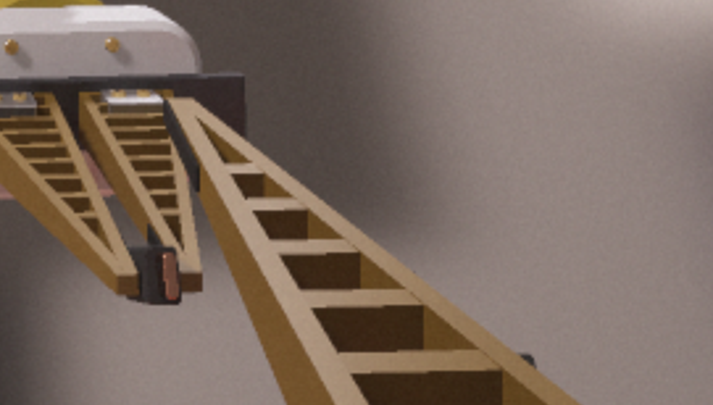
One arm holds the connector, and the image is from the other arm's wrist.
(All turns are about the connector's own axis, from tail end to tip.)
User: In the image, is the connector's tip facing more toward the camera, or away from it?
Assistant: Toward

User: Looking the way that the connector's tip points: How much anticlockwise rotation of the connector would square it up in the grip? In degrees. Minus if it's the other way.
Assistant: -1
